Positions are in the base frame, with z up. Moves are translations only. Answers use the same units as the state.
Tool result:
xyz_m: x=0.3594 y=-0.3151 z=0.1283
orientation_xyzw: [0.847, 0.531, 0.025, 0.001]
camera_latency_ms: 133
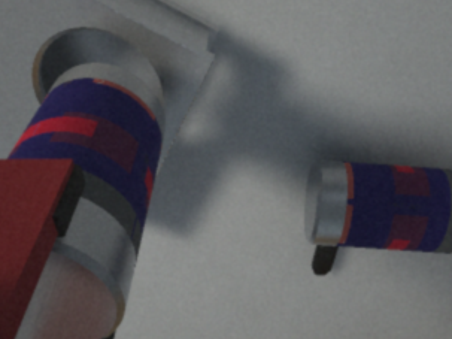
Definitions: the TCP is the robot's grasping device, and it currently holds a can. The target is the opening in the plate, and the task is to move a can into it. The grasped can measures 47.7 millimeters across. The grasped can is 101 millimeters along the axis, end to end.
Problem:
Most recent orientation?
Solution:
[0.847, 0.531, 0.025, 0.001]
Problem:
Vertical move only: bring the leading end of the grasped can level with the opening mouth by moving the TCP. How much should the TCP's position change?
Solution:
x=0.0000 y=0.0000 z=-0.0186
